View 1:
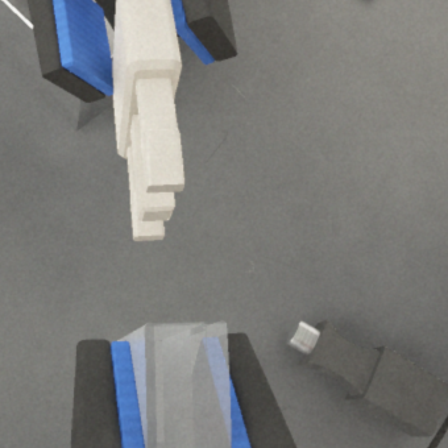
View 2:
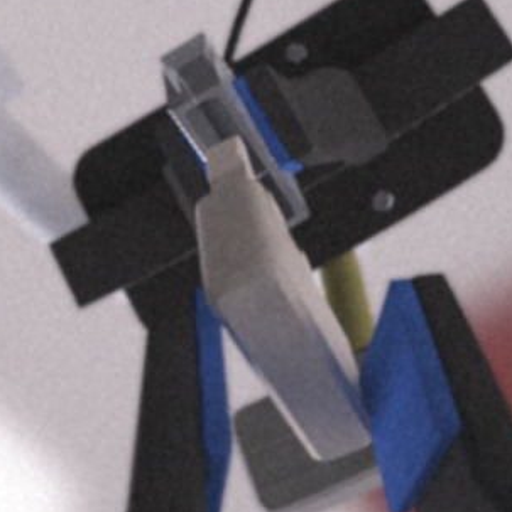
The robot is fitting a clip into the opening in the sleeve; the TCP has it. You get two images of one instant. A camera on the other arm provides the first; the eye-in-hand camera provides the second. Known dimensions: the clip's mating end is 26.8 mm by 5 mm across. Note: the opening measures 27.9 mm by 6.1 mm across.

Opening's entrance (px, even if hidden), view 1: (158, 334)
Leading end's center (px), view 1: (156, 216)
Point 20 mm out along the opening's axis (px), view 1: (151, 194)
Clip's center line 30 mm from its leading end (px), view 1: (138, 51)
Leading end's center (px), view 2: (259, 209)
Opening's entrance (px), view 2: (243, 167)
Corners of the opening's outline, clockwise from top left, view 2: (182, 113), (216, 93), (297, 215), (266, 232)
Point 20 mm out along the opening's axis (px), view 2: (265, 239)
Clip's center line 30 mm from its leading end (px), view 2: (295, 354)
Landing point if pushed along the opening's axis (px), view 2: (239, 148)
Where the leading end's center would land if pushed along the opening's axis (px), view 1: (162, 335)

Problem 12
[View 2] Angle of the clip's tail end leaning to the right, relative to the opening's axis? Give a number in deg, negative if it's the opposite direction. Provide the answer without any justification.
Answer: -1.5

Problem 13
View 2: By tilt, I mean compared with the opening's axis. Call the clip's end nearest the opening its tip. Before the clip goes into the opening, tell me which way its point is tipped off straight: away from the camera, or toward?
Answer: Away

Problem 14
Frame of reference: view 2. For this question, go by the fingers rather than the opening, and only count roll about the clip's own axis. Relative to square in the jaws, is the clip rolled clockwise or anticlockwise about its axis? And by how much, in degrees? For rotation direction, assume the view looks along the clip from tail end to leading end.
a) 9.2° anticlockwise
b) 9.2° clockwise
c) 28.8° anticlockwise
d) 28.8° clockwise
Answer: c

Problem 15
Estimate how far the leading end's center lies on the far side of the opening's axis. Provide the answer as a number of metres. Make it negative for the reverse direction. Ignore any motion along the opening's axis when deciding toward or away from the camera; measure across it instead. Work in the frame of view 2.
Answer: -0.0036

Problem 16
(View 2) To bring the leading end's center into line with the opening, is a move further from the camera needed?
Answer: Yes

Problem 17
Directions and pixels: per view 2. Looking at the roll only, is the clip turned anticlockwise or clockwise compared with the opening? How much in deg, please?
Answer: Clockwise, 4.0°

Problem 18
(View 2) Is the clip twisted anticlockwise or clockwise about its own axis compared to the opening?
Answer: Clockwise
